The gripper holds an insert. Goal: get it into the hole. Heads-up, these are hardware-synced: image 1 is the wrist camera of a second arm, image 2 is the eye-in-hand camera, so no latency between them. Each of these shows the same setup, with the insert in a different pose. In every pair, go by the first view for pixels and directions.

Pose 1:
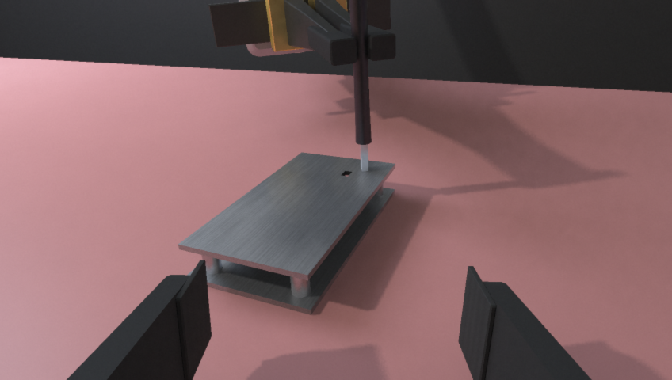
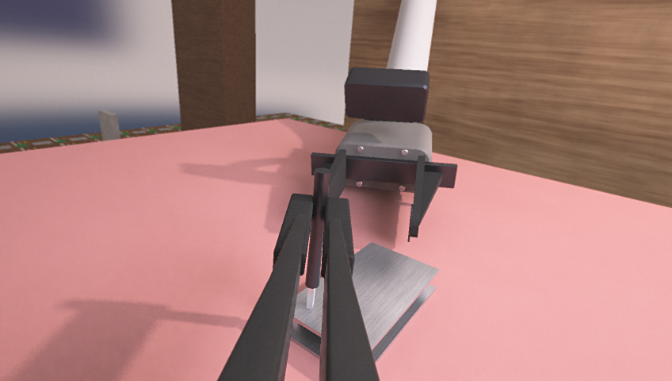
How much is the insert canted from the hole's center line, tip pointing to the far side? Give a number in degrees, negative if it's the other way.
0
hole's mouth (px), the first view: [346, 173]
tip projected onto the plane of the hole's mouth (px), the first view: [364, 169]

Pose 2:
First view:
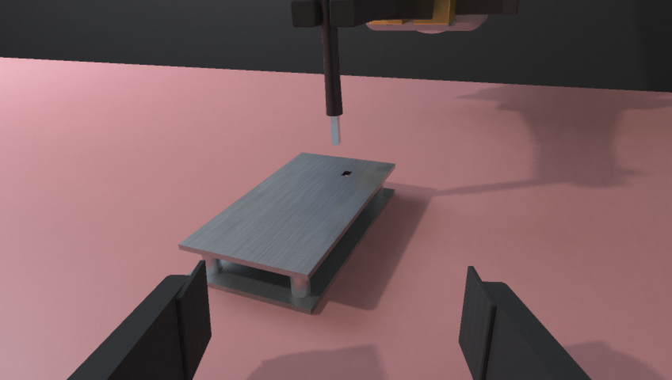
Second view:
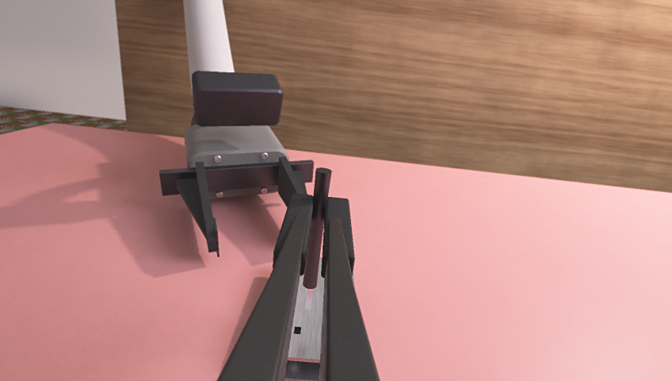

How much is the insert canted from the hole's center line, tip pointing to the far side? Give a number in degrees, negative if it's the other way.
0
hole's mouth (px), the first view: [346, 173]
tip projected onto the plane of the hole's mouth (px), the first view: [337, 173]

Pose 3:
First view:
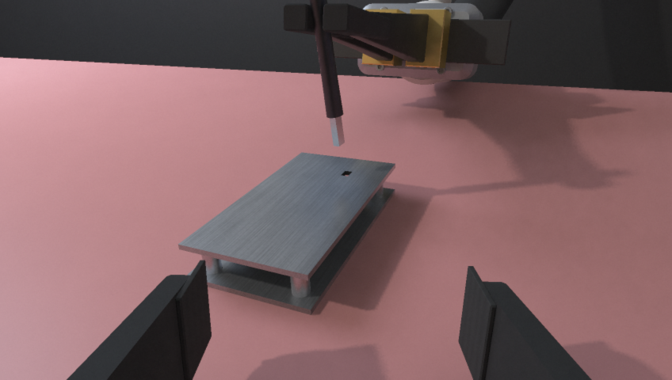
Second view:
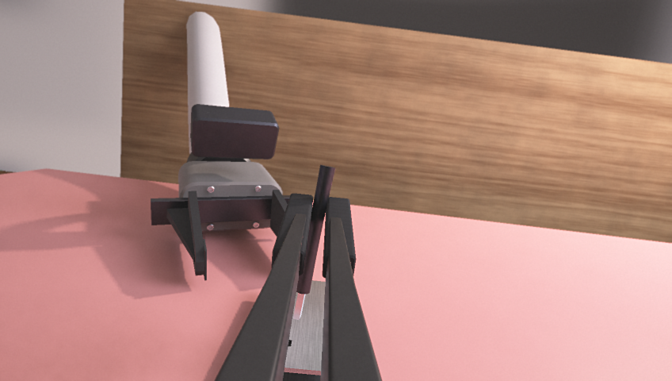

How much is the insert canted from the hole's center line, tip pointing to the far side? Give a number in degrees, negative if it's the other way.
1
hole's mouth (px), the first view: [346, 173]
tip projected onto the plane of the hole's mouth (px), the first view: [340, 172]
